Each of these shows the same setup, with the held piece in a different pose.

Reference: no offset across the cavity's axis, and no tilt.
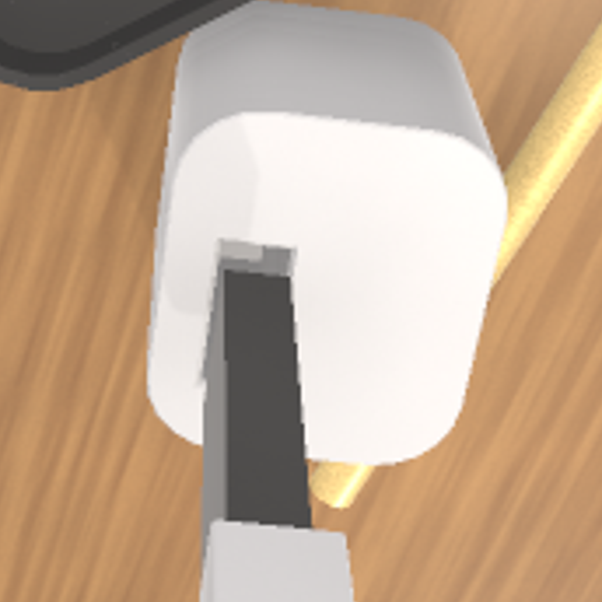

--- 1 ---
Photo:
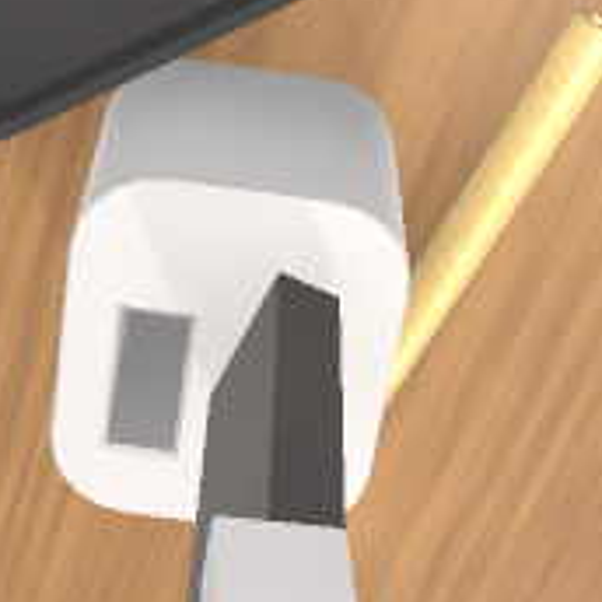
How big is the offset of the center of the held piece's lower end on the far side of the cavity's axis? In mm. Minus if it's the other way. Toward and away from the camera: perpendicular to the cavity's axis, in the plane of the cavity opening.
-8
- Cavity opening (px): (147,383)
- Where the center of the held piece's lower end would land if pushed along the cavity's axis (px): (273,343)

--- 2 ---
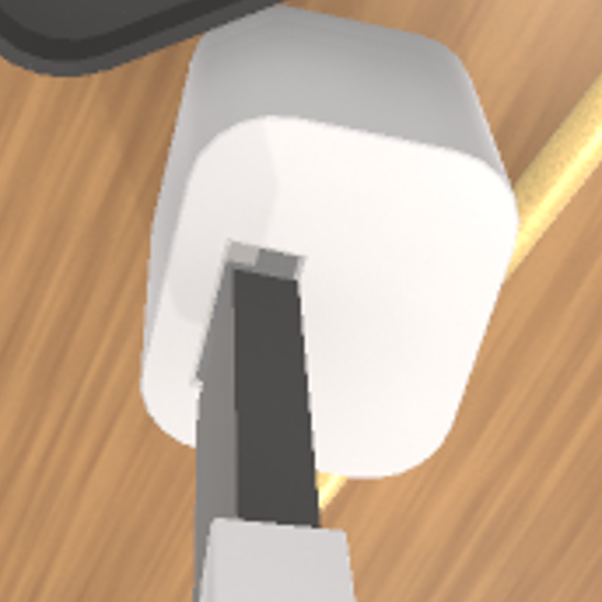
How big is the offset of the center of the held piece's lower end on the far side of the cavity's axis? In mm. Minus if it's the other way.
0
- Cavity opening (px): (246,321)
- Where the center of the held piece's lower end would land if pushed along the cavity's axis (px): (246,321)

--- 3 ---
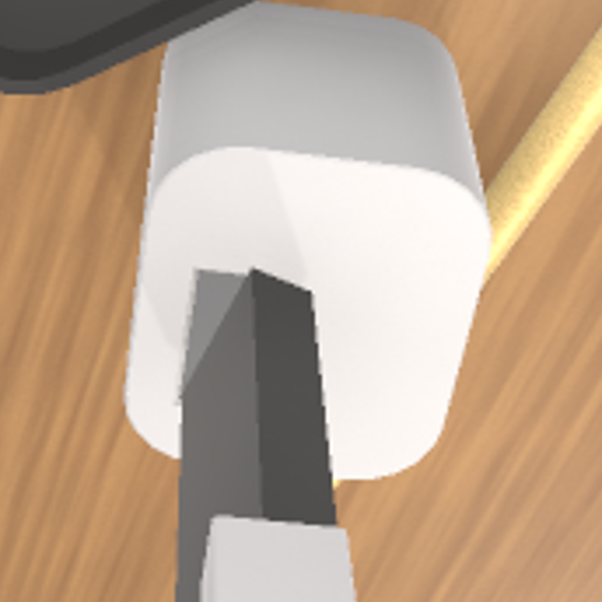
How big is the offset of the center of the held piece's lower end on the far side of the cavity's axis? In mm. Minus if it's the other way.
-2
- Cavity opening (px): (223,343)
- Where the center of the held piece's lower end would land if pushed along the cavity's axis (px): (246,333)

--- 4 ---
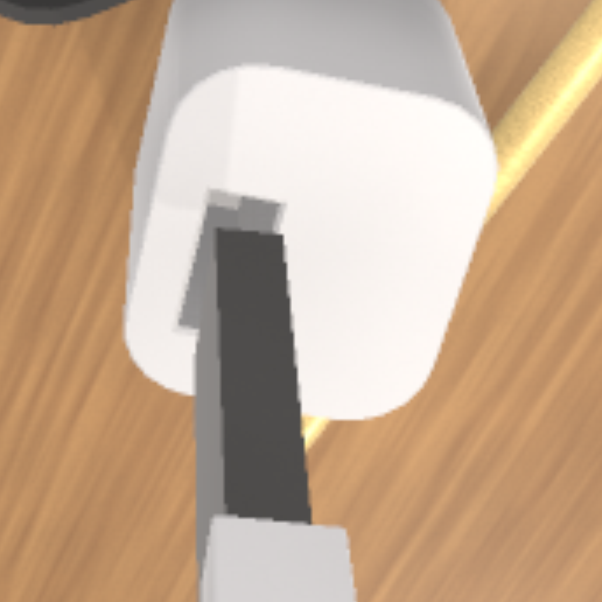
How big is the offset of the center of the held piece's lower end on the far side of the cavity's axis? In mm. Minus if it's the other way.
-2
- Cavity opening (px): (227,268)
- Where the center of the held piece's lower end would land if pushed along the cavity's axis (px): (235,256)

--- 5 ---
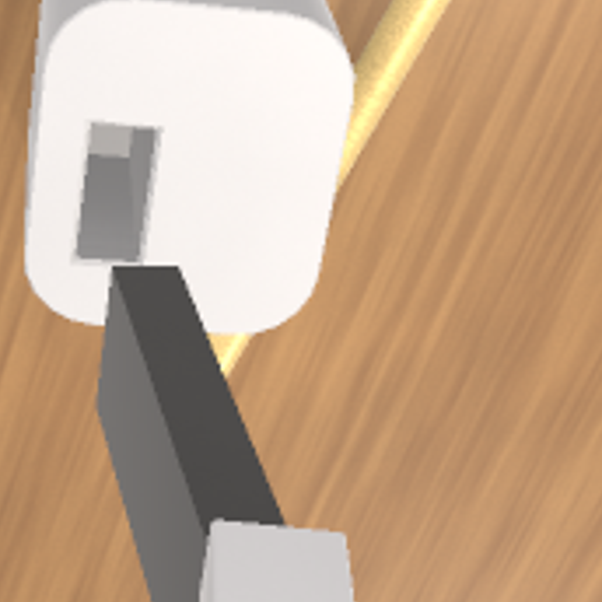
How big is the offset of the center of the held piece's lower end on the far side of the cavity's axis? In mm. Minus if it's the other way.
6
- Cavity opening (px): (115,196)
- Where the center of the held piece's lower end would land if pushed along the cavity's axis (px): (126,228)

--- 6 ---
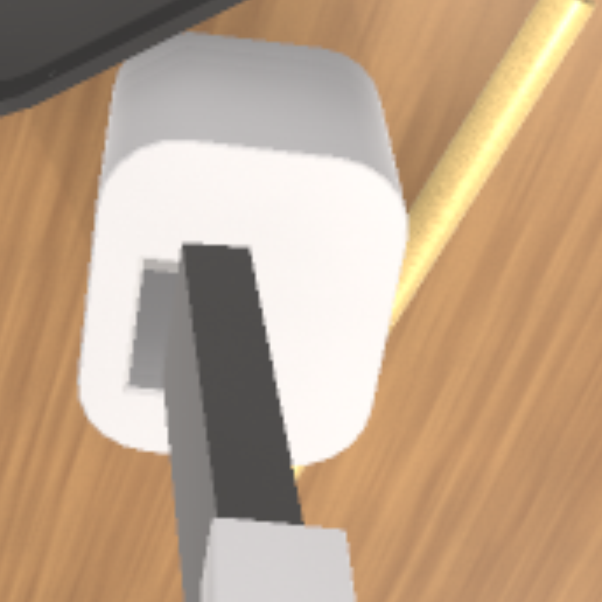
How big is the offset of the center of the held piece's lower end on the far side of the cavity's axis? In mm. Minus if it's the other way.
-16
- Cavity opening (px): (167,329)
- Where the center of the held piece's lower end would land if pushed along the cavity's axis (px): (205,237)

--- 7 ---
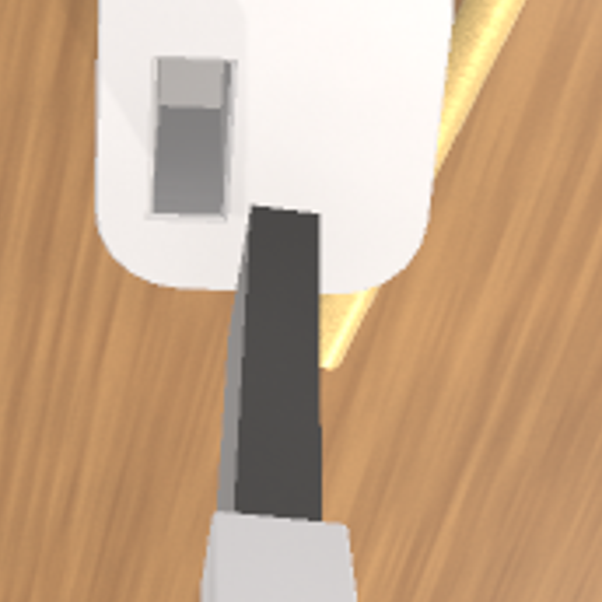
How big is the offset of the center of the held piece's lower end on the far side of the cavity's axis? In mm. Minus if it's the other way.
15
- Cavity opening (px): (190,141)
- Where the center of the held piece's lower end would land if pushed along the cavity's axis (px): (270,238)
